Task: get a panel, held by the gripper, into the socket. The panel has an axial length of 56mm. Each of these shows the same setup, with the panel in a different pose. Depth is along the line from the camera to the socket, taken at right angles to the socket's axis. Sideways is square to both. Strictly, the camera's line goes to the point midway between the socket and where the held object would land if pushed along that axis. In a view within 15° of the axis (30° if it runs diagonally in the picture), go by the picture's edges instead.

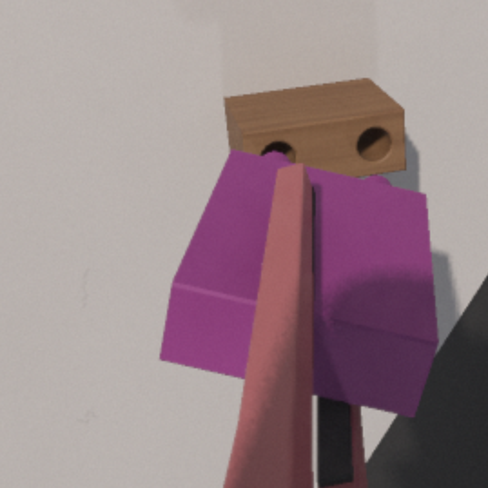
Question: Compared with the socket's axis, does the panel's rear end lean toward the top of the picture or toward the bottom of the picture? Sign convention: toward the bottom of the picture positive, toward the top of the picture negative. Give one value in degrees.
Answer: 2
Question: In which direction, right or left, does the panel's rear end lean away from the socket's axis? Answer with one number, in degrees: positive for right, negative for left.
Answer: -18
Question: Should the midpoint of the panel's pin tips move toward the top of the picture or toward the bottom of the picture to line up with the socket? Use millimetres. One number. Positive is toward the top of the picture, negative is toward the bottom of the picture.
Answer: 2
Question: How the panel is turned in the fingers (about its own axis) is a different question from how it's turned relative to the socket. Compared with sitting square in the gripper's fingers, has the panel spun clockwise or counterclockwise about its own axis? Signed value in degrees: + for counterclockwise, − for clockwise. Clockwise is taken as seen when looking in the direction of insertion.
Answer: -28
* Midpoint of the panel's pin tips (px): [325, 177]
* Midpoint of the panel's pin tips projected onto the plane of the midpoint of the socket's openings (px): [316, 164]

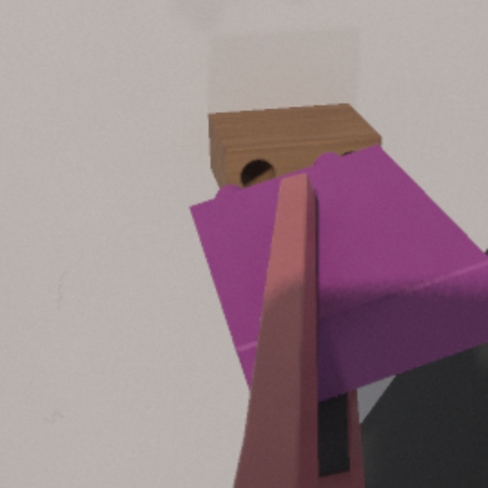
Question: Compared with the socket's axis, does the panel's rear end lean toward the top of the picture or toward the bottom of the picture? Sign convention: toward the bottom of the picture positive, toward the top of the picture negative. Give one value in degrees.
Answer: 0
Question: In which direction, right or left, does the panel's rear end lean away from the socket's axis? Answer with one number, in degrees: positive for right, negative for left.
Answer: 0
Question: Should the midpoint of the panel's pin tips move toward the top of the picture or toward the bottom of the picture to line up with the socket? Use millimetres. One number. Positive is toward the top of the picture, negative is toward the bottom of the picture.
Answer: -3
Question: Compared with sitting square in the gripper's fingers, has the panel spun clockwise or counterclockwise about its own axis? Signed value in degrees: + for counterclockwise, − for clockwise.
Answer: -3
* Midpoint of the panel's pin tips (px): [279, 182]
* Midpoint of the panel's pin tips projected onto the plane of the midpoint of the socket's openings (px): [266, 161]

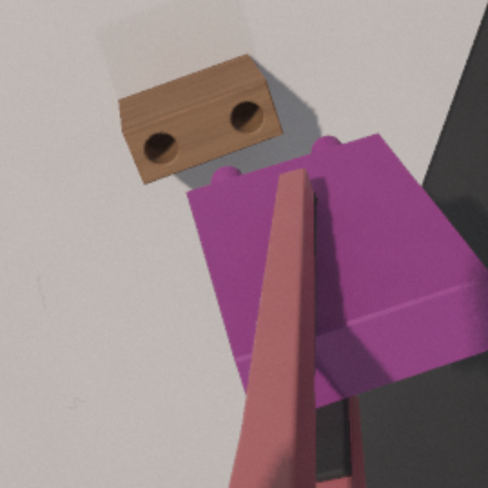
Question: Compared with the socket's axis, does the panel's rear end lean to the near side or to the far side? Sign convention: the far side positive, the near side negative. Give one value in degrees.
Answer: 5
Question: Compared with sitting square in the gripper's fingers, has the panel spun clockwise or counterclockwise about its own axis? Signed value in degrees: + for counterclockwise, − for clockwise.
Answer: -4
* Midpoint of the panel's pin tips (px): [276, 164]
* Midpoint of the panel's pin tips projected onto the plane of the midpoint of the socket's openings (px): [251, 118]

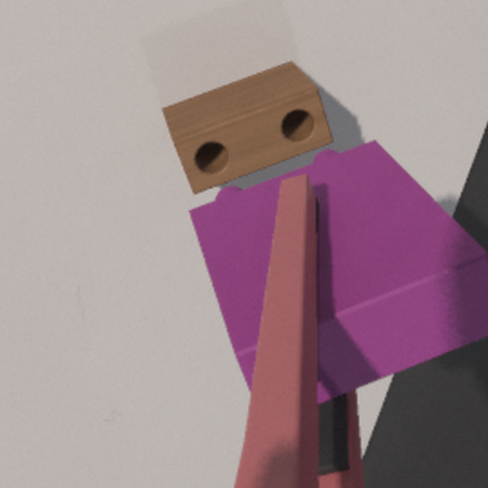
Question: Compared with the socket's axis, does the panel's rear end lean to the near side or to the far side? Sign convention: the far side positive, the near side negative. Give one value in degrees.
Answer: 0
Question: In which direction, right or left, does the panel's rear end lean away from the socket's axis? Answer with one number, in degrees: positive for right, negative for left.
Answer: 0
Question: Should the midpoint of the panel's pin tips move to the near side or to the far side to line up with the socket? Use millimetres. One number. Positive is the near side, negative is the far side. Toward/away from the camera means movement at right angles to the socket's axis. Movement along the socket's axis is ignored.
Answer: 0
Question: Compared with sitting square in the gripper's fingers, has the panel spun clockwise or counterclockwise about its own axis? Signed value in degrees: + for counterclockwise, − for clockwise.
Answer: 0
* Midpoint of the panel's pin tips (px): [279, 181]
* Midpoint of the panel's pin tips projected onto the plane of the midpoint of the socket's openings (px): [255, 142]

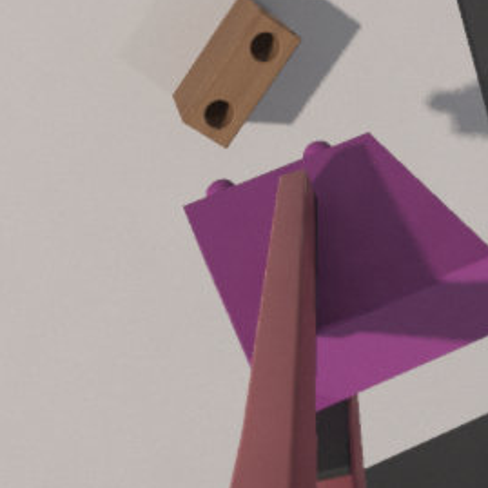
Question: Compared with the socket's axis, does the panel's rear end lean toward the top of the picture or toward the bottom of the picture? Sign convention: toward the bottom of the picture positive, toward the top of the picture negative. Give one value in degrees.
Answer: 3
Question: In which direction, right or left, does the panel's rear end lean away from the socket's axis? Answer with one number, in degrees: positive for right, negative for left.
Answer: 4
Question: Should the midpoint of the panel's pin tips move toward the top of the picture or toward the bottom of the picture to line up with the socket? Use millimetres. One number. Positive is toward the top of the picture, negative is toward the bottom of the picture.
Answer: 4
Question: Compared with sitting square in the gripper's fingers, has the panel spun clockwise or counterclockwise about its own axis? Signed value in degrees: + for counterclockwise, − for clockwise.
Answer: 0
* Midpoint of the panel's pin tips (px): [269, 173]
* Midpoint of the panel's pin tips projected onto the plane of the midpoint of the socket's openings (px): [225, 98]

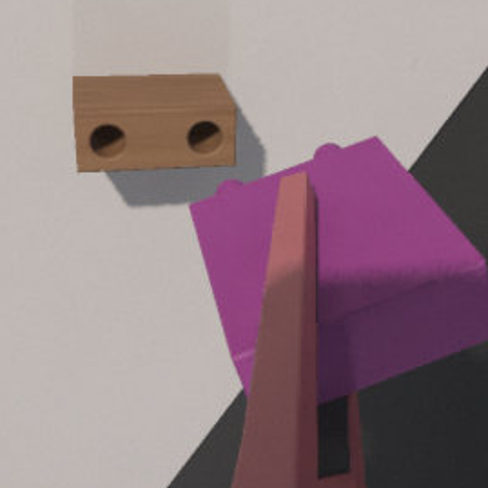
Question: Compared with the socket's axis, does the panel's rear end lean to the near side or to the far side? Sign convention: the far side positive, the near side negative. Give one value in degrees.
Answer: 0
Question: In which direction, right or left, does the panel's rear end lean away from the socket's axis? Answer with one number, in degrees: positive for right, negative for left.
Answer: 0
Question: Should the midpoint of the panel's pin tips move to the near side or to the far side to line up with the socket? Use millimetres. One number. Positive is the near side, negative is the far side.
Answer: 7
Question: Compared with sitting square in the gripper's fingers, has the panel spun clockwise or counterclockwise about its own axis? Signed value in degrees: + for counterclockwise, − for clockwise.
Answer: 0
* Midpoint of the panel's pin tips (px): [279, 174]
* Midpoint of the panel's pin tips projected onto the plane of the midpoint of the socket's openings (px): [259, 137]

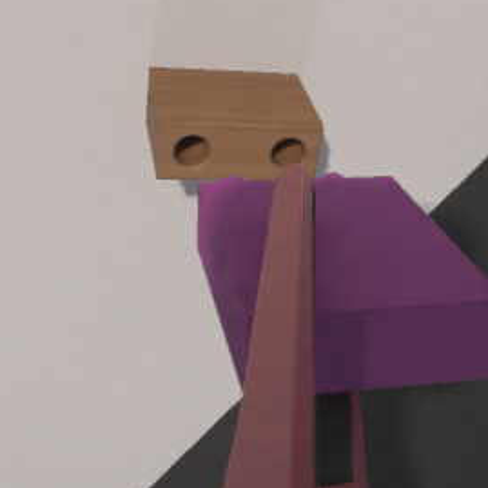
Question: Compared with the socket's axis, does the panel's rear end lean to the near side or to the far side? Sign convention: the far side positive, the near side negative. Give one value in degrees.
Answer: -10
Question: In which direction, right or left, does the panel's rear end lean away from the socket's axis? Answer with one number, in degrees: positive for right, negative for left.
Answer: 4
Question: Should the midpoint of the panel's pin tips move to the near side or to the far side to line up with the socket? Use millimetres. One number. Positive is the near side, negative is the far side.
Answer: 3
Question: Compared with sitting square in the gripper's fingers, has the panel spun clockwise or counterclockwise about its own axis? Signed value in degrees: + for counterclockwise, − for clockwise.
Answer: -20
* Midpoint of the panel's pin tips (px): [281, 188]
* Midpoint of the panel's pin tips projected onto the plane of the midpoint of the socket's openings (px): [268, 156]

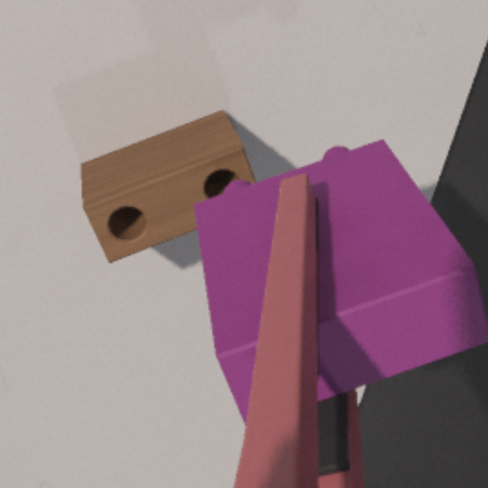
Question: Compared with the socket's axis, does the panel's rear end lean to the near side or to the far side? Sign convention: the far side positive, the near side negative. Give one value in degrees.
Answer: 0
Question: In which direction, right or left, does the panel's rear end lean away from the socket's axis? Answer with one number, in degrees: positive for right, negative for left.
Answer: -4
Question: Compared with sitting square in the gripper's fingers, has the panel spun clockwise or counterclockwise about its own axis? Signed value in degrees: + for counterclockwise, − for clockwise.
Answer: 0
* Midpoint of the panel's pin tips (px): [288, 176]
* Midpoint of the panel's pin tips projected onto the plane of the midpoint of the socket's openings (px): [281, 165]
